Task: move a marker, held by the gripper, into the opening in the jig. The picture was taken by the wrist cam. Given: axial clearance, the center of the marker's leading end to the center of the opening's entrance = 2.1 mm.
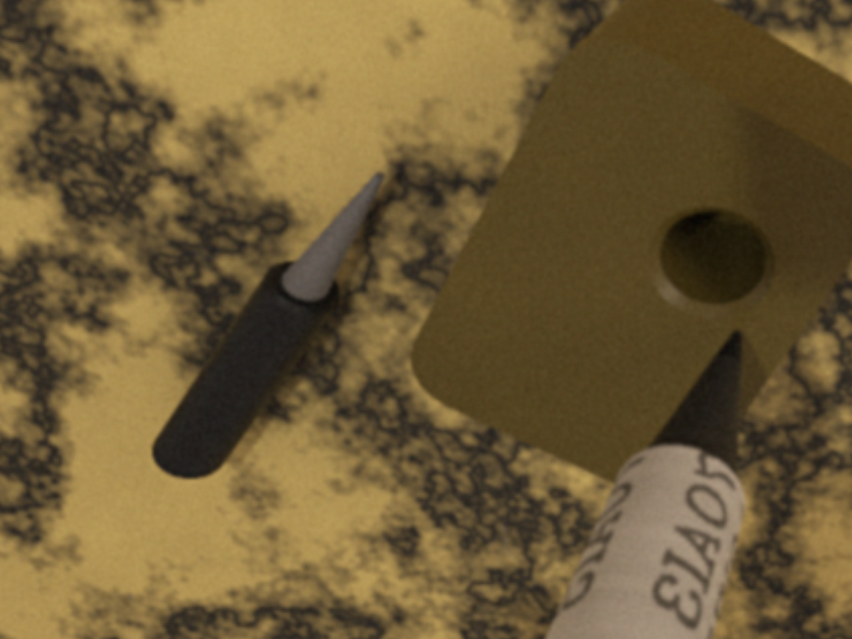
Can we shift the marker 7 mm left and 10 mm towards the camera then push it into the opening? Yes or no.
No. Tilt the marker's back end 4° right, pivoting on its leading end. Then make that move, and slide it straight in.
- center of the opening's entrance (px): [711, 263]
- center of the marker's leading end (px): [736, 334]
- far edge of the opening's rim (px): [699, 308]
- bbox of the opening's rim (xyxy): [657, 216, 764, 309]
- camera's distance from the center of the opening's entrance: 15.2 cm
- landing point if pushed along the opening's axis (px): [738, 327]
